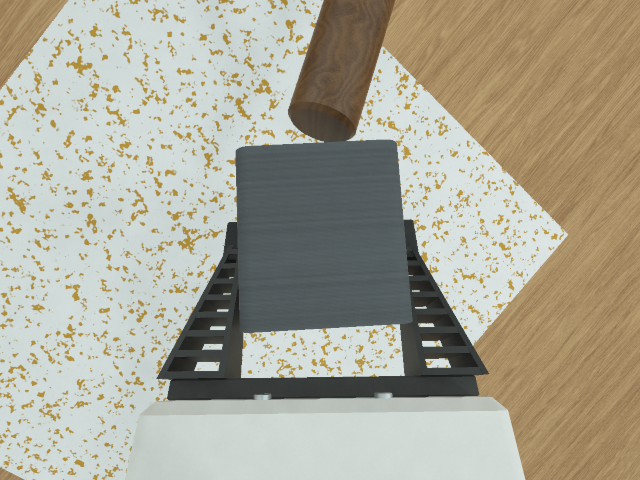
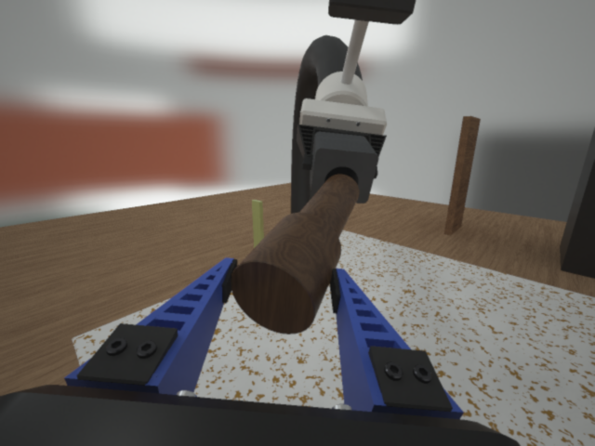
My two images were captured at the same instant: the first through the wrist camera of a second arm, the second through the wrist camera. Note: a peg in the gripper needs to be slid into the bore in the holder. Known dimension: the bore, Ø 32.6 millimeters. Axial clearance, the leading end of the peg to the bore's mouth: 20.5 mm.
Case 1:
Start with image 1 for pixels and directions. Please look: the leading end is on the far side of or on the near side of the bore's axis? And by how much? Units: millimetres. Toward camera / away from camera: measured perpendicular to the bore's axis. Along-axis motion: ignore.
1.1 mm to the near side
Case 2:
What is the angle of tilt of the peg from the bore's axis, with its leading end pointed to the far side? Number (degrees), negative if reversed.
0.1
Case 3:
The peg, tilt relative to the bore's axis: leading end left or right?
left
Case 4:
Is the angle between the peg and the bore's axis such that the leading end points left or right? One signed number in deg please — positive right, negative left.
-19.8
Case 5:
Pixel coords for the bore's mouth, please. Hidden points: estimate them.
(318, 172)
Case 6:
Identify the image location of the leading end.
(320, 127)
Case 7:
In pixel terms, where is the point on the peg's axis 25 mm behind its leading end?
(336, 77)
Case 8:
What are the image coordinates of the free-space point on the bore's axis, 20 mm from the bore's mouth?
(315, 129)
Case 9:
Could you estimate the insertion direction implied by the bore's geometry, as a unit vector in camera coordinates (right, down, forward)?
[0.05, 0.99, -0.11]
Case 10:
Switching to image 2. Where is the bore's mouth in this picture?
(341, 182)
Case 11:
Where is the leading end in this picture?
(341, 190)
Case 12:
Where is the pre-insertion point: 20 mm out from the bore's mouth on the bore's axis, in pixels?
(343, 191)
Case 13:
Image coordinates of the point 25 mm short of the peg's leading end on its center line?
(334, 201)
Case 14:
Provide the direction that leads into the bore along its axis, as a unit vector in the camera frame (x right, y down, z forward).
[0.04, -0.51, 0.86]
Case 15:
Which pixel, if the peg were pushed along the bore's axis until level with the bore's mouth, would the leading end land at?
(339, 181)
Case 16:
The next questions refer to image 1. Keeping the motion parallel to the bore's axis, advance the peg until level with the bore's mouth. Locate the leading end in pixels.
(323, 171)
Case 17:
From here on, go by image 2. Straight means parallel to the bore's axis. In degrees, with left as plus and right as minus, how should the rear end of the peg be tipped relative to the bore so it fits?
-17.9°
